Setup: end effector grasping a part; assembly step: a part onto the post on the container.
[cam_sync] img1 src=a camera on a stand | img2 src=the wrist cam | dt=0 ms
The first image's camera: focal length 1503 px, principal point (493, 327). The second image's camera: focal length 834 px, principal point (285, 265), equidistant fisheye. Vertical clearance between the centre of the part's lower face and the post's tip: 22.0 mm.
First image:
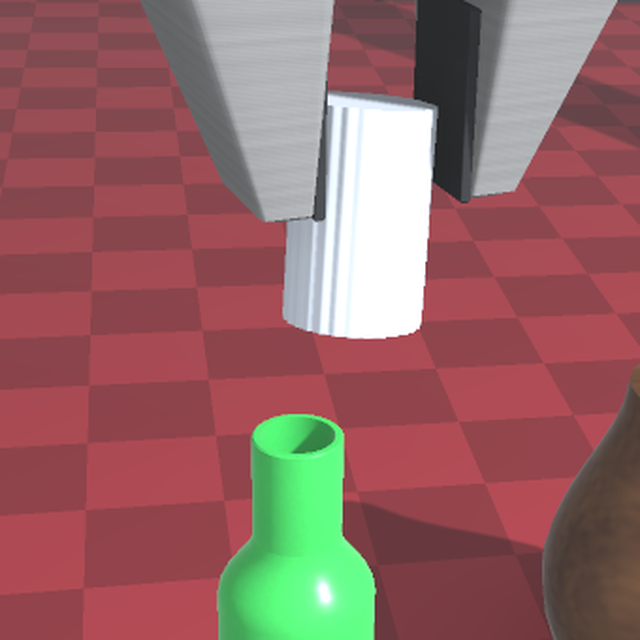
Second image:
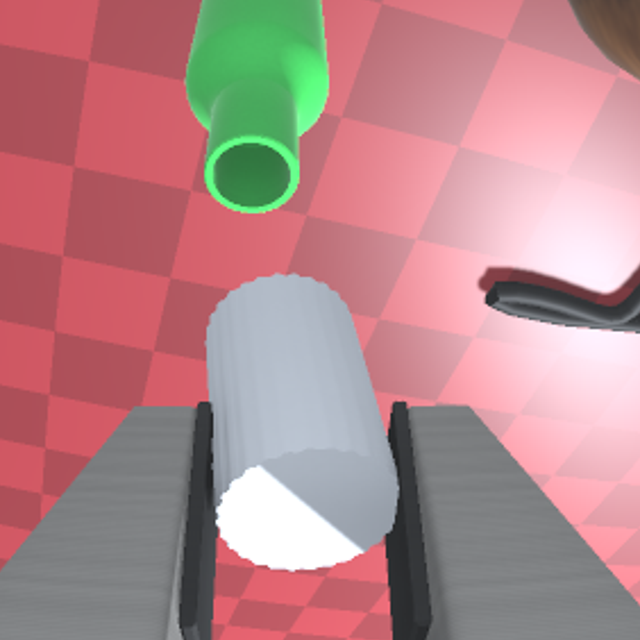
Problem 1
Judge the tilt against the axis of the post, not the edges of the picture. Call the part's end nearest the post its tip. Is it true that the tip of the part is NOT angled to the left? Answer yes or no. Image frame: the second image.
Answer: no

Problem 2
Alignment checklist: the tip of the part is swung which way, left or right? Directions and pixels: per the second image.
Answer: left
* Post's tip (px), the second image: (251, 175)
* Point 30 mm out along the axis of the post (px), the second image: (242, 327)
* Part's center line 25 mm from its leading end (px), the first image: (364, 136)
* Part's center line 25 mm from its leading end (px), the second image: (304, 480)
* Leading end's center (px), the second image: (279, 335)
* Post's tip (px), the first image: (297, 434)
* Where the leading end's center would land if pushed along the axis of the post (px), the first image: (348, 459)

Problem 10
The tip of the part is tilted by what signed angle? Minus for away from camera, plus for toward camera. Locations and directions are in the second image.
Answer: -8°

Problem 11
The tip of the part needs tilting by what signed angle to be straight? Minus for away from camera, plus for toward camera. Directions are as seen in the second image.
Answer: +8°

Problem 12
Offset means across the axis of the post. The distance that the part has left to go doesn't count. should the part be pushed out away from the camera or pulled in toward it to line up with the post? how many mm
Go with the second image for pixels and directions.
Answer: pulled in toward the camera, 9.2 mm

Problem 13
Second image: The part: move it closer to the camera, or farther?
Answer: Closer

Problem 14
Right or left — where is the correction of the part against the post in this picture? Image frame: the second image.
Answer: Left
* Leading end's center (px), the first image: (351, 319)
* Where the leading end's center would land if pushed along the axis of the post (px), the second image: (280, 228)
